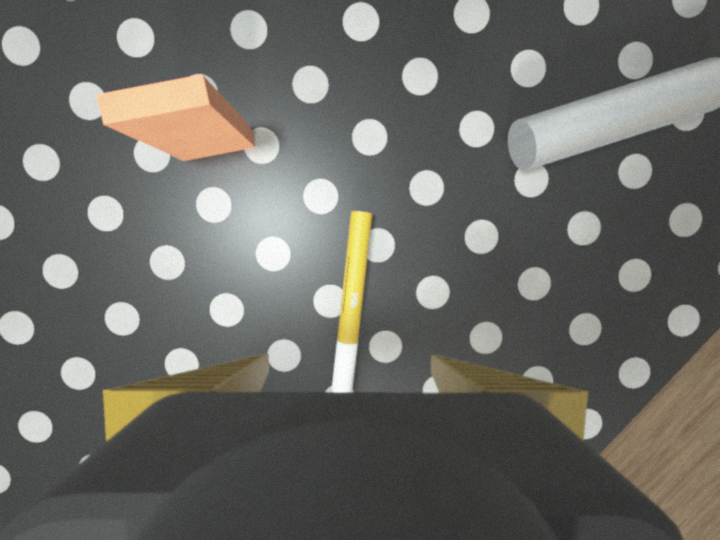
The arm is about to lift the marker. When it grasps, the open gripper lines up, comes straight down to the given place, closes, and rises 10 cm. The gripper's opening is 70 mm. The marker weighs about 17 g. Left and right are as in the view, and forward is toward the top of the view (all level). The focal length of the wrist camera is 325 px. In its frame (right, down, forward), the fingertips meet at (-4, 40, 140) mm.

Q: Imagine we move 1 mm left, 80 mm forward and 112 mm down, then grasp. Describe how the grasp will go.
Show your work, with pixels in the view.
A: Open fingertips: (302, 201) and (396, 203)
Their height above the table: 9 mm
Way in: clear.
Between the pads: nothing. They close 3 mm to the side of it.
Answer: The fingers miss it, and close on air.

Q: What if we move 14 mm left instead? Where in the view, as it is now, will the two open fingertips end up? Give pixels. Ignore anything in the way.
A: (235, 363) and (398, 363)

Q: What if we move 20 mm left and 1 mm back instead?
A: (220, 365) and (384, 366)

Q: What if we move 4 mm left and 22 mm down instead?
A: (271, 346) and (412, 347)

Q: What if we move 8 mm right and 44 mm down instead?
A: (302, 333) and (426, 334)
